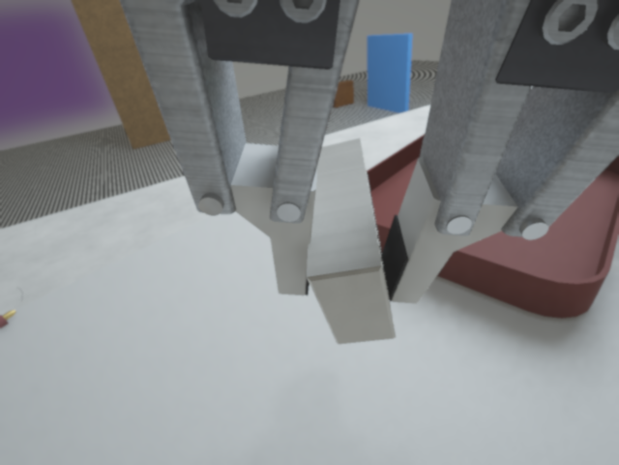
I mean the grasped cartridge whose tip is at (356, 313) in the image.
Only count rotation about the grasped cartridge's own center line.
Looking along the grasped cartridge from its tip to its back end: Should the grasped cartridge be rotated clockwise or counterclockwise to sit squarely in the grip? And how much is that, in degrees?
Clockwise, 20°
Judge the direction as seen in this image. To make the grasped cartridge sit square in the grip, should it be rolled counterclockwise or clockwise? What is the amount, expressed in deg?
Clockwise, 20°
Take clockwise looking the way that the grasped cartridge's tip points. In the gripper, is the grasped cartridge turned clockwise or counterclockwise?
Clockwise
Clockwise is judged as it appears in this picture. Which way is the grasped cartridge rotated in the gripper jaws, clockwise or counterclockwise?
Counterclockwise
